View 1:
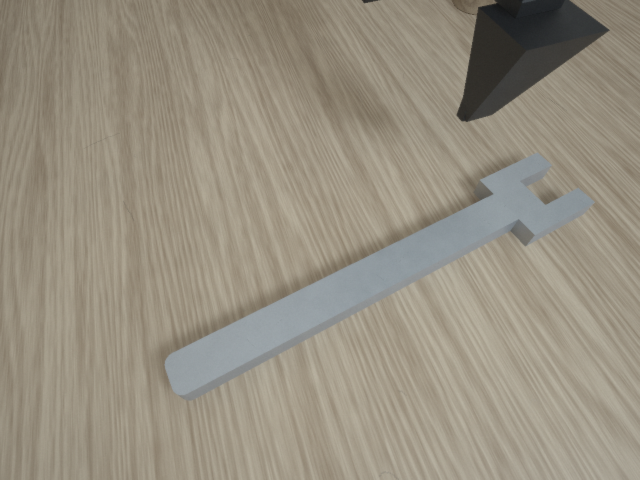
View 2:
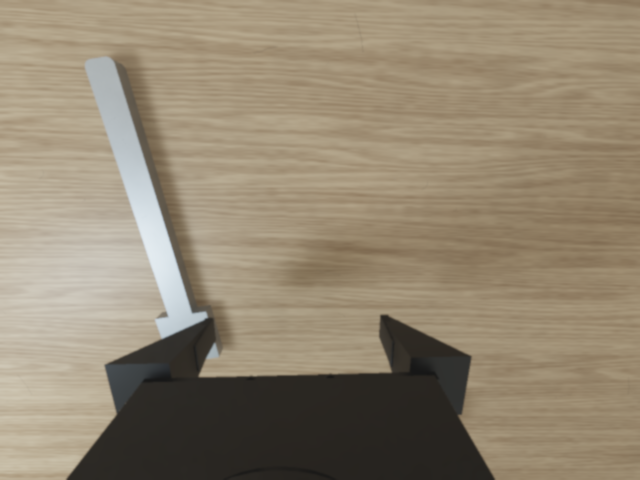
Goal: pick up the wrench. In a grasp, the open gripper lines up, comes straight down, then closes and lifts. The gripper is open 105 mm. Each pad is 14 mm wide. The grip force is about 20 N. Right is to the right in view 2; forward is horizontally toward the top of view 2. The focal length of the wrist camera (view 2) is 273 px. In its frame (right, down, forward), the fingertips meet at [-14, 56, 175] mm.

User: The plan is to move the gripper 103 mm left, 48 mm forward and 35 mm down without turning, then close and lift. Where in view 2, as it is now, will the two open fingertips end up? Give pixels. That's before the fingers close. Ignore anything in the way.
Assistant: [77, 242] and [228, 241]

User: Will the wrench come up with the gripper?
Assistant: Yes.

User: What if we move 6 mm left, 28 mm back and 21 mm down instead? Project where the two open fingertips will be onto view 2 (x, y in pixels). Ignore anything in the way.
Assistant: [220, 346] and [362, 343]
